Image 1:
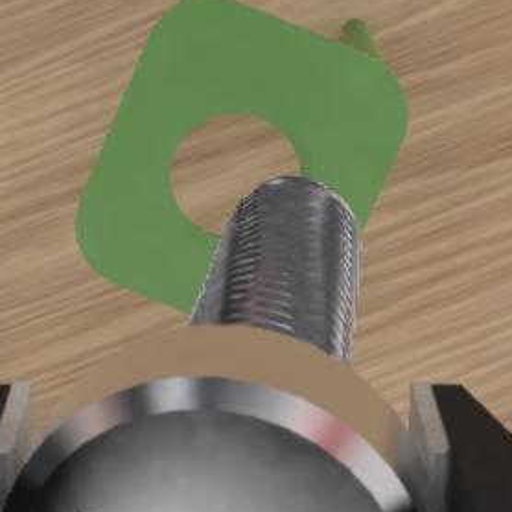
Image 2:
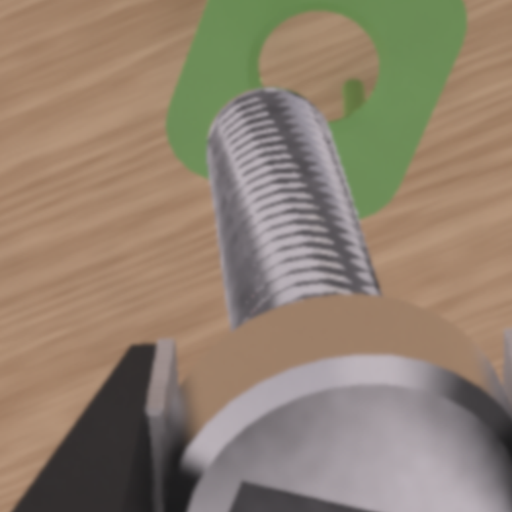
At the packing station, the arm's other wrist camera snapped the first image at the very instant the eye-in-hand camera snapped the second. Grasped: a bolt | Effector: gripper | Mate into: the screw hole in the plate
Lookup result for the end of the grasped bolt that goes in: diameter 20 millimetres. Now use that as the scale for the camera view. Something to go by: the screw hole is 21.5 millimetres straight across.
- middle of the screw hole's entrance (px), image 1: (235, 179)
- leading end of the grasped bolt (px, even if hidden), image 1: (293, 240)
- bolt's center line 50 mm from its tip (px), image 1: (261, 377)
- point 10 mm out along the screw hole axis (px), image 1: (236, 197)
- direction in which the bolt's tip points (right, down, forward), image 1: [0.12, -0.19, 0.97]
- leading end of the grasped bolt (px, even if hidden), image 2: (268, 142)
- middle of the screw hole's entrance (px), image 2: (319, 70)
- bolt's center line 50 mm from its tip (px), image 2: (303, 297)
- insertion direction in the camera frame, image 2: [-0.03, -0.41, 0.91]
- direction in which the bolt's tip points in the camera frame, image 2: [-0.15, -0.41, 0.90]
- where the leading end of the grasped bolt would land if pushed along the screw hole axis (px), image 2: (273, 72)
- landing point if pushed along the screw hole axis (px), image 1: (285, 178)

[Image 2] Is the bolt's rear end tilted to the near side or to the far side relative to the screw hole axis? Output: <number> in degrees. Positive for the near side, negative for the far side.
0

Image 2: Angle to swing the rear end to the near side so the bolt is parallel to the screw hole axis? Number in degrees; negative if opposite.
0

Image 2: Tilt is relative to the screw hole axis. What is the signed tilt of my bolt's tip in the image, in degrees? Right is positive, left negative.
-7°

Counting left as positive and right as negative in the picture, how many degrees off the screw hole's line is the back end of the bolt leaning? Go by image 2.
-7°
